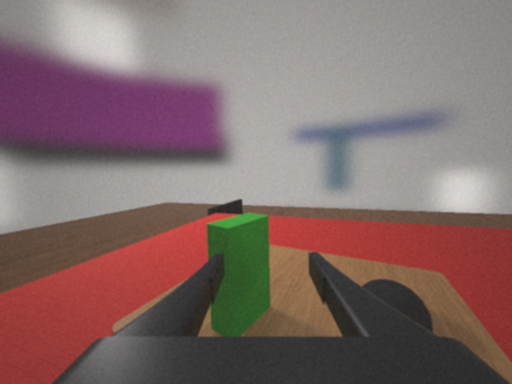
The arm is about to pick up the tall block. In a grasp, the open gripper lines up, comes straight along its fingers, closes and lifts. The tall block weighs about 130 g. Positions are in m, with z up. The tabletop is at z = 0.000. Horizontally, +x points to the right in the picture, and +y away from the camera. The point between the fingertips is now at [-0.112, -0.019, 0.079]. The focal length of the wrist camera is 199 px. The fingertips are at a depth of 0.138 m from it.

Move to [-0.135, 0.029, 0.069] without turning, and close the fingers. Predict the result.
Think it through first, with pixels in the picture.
Open fingertips: [207, 251] and [269, 250]
Their height above the table: 0.069 m
Way in: clear.
The fingers overlap it by 0.028 m from their tips.
Width at the pads: 0.040 m
Once gripped, the pads press on it about 5° from head-on.
Weight: about 130 g
Center of mass: [241, 269]
The pads can hold that.
Answer: It's held firmly, and lifts cleanly.

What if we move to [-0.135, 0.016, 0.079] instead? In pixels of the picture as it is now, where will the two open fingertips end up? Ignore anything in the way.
[204, 245] and [270, 244]

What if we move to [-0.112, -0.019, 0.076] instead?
[224, 266] and [308, 265]
